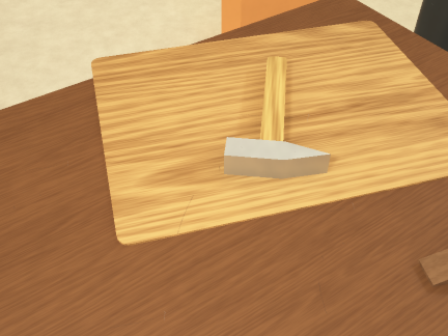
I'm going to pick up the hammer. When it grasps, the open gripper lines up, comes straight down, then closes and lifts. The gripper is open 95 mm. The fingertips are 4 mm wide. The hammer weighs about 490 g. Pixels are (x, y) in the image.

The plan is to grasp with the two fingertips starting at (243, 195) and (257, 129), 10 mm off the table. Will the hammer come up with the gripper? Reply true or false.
true
